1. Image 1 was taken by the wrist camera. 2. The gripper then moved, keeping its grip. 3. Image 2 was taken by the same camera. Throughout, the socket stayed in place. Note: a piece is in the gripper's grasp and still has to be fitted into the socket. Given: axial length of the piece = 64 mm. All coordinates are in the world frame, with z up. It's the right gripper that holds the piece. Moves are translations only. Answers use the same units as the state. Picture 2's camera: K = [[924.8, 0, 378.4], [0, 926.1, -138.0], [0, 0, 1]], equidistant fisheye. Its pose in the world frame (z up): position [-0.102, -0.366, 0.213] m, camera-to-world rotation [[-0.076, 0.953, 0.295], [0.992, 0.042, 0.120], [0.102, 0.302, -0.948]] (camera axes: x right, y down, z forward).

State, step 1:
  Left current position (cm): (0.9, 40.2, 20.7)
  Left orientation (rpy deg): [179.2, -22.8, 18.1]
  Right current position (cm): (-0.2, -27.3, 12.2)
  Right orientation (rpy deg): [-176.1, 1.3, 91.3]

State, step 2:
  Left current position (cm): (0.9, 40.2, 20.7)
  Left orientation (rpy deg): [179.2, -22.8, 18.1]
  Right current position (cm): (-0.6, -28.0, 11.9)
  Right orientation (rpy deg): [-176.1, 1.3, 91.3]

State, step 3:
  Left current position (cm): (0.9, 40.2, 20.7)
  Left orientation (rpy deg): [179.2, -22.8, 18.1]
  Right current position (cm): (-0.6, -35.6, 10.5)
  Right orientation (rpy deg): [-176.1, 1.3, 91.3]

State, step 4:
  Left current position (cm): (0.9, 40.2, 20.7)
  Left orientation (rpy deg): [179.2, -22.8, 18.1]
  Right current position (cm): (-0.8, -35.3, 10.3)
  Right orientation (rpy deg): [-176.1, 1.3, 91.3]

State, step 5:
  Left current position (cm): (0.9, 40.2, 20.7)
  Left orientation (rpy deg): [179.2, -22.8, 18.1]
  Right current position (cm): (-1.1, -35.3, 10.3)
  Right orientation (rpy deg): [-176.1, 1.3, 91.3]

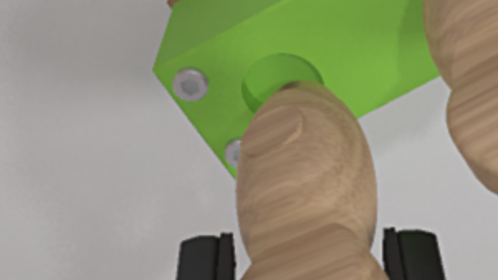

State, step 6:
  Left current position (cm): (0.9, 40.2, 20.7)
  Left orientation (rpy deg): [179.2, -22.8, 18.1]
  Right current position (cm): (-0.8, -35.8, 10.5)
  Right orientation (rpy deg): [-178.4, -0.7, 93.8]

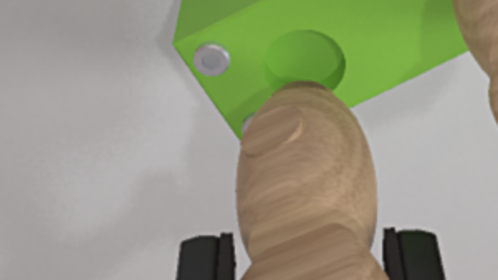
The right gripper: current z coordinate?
10.5 cm
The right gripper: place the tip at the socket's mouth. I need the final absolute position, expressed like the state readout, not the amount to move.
(-1.3, -35.8, 9.7)
